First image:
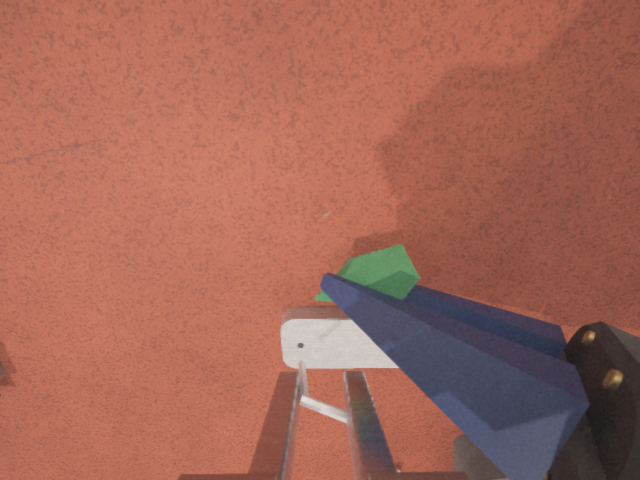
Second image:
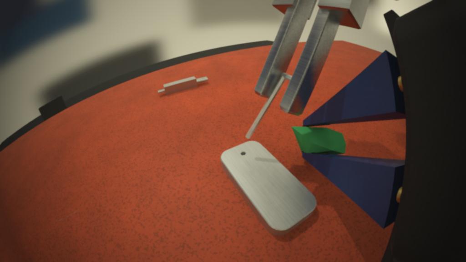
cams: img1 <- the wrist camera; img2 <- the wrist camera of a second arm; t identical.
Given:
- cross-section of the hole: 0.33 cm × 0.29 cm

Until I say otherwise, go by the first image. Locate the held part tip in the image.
(301, 363)
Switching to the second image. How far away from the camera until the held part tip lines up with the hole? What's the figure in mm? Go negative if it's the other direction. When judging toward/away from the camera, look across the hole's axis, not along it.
-0.4
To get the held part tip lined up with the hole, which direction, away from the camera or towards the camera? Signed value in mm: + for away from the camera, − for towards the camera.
-0.4
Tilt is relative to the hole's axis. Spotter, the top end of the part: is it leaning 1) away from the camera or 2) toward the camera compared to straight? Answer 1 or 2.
1
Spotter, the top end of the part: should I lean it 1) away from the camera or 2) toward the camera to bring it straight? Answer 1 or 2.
2
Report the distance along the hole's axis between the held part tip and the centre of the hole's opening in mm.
12.9 mm
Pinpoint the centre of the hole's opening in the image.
(243, 153)
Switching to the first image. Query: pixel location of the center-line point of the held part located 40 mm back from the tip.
(304, 396)
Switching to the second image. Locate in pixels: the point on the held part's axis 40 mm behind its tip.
(281, 80)
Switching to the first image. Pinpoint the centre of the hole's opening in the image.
(300, 346)
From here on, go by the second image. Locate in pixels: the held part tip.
(247, 137)
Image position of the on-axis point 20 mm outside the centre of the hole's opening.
(242, 128)
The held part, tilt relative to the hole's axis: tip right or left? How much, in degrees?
left, 31°
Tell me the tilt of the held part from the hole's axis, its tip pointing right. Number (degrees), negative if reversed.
-31
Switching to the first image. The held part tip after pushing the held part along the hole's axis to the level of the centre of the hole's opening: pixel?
(303, 341)
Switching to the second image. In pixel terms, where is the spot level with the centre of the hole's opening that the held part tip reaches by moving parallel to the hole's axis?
(247, 152)
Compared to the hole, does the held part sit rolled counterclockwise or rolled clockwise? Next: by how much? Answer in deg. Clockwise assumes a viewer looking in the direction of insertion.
Unclear from this view: somewhere between 45° clockwise and 1° clockwise. A closer look or another angle would help.
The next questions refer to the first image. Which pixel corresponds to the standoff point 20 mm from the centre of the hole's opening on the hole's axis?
(298, 382)
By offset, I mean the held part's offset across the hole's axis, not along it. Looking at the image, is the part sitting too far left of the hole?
No
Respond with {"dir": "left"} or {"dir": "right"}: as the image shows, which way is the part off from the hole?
{"dir": "right"}
